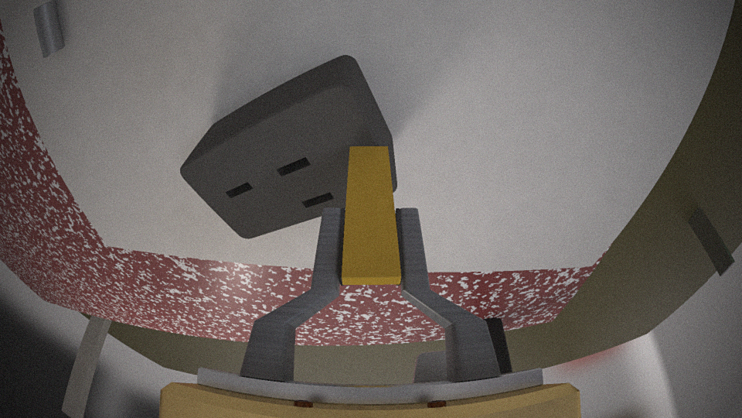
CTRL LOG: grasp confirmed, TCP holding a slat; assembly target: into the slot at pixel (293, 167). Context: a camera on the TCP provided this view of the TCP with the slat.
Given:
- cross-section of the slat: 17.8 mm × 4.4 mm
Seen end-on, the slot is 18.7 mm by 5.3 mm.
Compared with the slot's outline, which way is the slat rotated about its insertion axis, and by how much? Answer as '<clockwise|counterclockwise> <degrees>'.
clockwise 23

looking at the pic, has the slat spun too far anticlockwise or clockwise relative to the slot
clockwise

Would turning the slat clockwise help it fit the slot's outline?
No.

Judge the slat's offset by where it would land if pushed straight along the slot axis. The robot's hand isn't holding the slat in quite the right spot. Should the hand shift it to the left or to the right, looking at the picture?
It should shift it to the left.

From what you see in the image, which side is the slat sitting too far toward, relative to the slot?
The right

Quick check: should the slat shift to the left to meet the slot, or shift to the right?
It should shift to the left.

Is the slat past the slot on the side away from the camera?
No
